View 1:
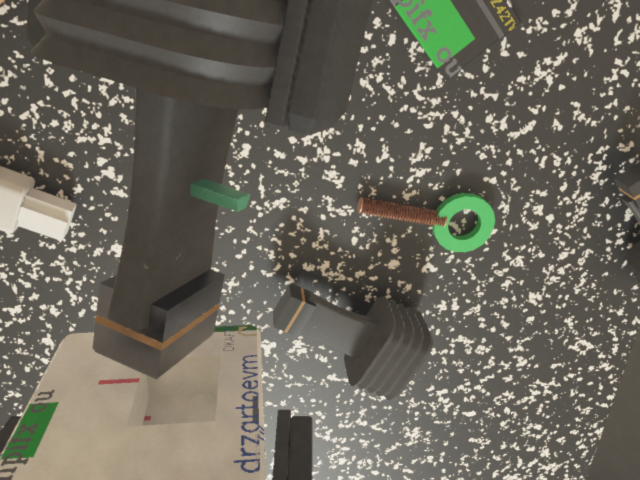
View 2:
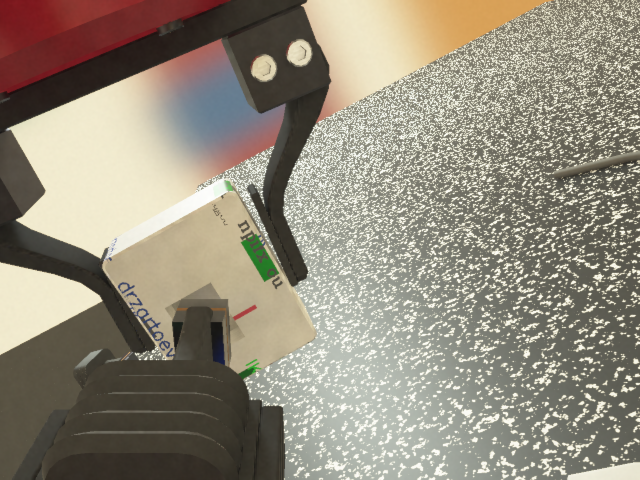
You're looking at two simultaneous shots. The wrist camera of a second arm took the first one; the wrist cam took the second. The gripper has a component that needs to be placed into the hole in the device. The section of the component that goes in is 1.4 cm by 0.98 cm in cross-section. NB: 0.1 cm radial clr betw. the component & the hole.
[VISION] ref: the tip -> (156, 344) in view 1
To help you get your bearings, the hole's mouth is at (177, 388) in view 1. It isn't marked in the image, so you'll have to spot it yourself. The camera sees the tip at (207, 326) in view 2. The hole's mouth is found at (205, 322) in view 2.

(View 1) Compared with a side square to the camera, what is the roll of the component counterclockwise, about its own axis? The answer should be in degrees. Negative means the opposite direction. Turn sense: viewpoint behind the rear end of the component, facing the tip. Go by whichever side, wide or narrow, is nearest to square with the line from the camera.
-30
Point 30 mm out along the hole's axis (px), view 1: (158, 192)
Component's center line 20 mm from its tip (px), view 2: (190, 383)
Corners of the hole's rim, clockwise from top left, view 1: (144, 360), (220, 356), (215, 421), (126, 426)
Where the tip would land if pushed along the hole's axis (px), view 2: (205, 308)
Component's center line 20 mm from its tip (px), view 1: (176, 206)
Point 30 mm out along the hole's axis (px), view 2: (211, 391)

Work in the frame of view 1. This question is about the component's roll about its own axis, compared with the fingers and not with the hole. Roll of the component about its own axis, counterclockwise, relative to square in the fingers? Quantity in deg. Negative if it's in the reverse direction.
-1

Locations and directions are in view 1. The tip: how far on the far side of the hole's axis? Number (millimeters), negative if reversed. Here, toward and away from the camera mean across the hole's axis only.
-2.7

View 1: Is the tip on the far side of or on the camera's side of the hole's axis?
Camera's side
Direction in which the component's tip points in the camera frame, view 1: [-0.21, 0.92, 0.34]

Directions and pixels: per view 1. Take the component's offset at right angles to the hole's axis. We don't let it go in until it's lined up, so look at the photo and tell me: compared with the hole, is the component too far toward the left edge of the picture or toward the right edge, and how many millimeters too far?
Toward the left edge, 2.3 mm

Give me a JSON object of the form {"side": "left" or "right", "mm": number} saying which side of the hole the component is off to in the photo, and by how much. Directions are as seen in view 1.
{"side": "left", "mm": 2.3}
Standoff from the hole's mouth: 9.4 mm
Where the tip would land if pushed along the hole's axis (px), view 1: (162, 401)

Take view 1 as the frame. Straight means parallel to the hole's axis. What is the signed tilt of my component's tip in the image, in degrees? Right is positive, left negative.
-12°

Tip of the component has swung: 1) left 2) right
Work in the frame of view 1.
1

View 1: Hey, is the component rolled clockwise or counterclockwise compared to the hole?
Clockwise

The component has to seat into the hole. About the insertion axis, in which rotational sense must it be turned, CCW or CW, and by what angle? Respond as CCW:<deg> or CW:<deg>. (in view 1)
CCW:27
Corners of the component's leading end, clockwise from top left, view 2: (183, 298), (227, 298), (230, 352), (187, 352)
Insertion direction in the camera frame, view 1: [0.00, 0.93, 0.37]

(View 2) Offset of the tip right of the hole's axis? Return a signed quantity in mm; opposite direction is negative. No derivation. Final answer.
0.3

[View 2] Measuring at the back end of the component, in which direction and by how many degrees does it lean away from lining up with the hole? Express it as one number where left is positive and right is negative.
+11°

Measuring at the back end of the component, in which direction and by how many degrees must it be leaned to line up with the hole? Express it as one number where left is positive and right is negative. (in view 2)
-11°
